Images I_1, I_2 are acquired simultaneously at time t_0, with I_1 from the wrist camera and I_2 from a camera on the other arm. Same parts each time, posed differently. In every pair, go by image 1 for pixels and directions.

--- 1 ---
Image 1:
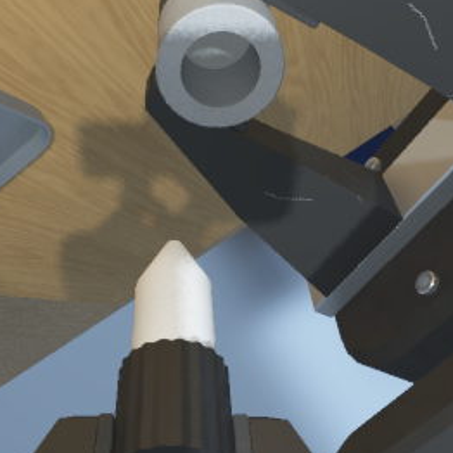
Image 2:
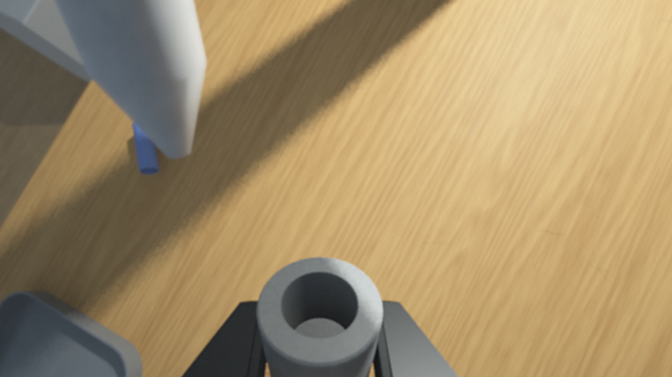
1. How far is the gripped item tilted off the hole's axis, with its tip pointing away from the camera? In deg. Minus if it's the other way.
0
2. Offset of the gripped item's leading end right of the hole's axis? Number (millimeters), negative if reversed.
-9
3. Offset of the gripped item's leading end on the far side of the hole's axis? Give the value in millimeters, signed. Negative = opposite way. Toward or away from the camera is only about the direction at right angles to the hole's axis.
14
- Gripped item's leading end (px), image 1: (174, 246)
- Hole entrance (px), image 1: (220, 71)
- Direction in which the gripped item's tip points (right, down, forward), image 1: [0.01, -0.65, 0.76]

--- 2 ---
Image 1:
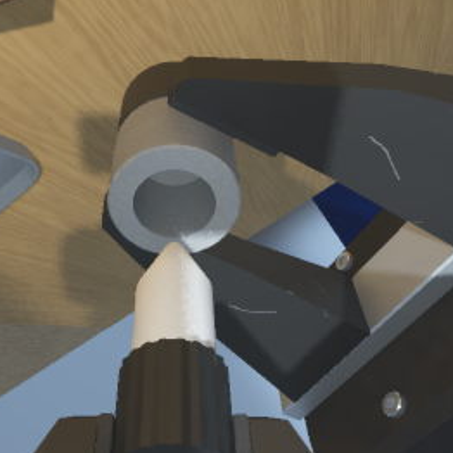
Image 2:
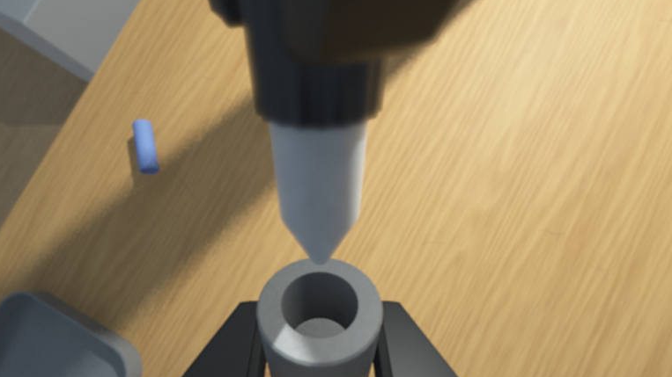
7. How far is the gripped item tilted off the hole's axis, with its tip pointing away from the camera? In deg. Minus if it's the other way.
0
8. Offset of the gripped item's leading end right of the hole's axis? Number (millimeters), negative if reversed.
0
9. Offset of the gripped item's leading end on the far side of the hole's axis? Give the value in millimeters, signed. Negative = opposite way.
0
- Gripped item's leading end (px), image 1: (174, 248)
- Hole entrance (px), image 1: (174, 205)
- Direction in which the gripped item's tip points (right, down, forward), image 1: [0.01, -0.64, 0.77]

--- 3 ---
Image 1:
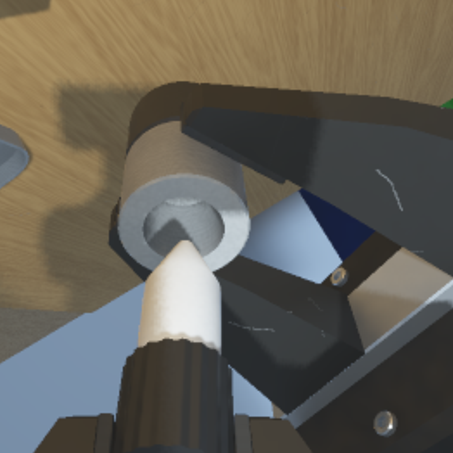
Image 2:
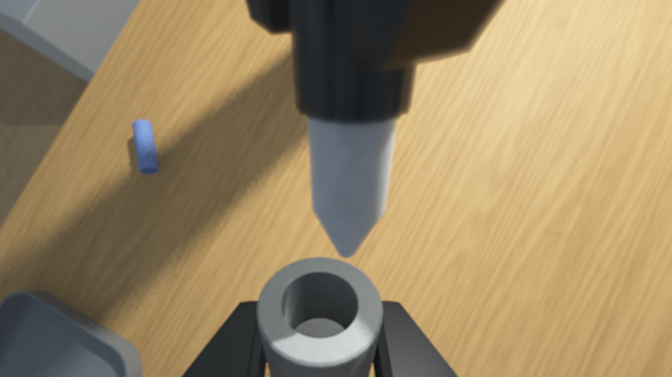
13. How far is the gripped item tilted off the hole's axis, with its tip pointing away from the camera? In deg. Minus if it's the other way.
0
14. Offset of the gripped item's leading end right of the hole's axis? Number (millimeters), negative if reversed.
0
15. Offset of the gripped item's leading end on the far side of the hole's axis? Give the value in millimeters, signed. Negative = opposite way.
-5
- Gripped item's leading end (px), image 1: (185, 247)
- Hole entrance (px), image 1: (183, 230)
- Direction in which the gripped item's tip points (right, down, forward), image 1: [0.06, -0.65, 0.76]
